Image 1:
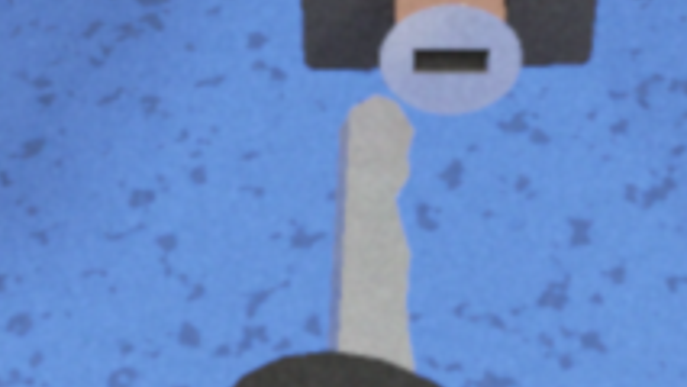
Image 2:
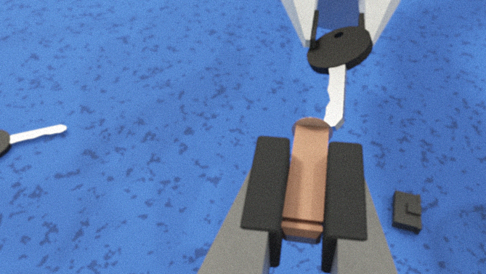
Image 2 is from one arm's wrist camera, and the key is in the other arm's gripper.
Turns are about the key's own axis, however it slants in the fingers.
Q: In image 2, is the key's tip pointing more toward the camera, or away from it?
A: Toward
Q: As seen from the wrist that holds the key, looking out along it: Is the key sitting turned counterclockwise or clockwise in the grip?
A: Clockwise
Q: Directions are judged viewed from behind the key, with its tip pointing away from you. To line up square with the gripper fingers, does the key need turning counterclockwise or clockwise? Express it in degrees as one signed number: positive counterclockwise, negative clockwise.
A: 23
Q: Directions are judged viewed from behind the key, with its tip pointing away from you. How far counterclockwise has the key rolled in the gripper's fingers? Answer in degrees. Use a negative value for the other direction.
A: -23
